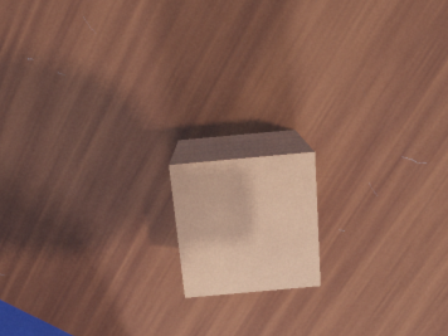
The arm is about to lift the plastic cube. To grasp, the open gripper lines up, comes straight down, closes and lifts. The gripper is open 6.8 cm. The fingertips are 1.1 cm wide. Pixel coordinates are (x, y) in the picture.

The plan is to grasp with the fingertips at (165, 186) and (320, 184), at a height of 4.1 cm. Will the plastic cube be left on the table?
No
